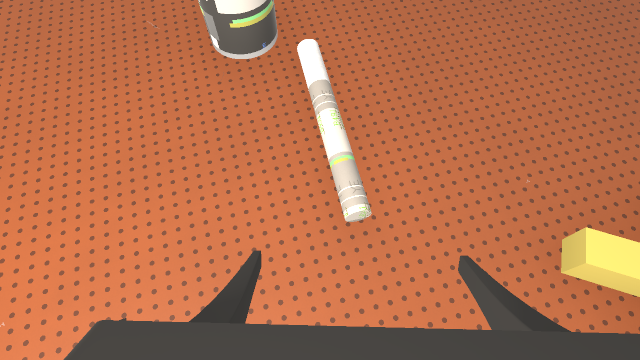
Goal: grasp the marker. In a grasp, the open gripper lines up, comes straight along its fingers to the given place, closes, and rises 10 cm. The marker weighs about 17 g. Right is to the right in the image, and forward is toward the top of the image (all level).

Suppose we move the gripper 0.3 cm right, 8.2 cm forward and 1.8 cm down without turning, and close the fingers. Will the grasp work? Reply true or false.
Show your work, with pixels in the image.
Open fingertips: [282, 123] and [428, 126]
Their height above the table: 3.9 cm
Way in: clear.
Between the pads: nothing. They close 2.8 cm short of it.
Answer: false

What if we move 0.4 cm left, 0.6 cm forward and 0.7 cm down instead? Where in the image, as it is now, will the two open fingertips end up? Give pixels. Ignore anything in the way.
[255, 249] and [442, 254]

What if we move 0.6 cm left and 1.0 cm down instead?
[250, 264] and [436, 268]

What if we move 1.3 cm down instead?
[264, 265] and [448, 270]

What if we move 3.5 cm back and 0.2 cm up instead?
[253, 351] and [478, 357]
